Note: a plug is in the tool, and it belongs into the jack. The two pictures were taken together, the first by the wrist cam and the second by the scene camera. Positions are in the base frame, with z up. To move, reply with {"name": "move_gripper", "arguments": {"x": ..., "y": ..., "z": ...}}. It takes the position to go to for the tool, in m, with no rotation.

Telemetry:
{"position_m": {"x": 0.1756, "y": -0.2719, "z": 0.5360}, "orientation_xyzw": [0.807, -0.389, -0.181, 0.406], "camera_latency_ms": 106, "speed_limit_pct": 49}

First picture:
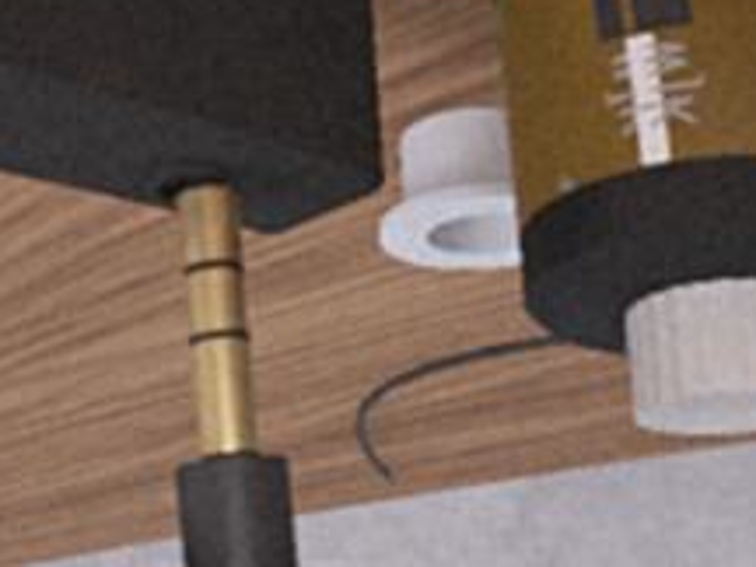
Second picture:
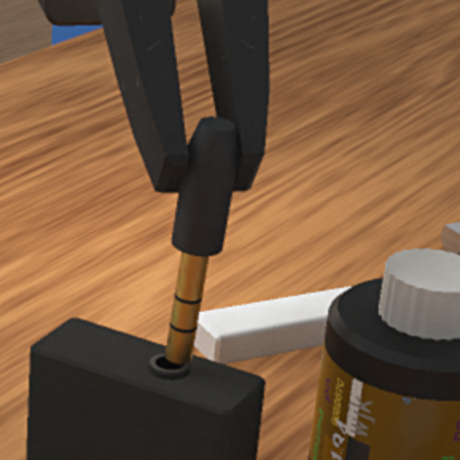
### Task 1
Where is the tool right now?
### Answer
{"x": 0.1756, "y": -0.2719, "z": 0.5360}
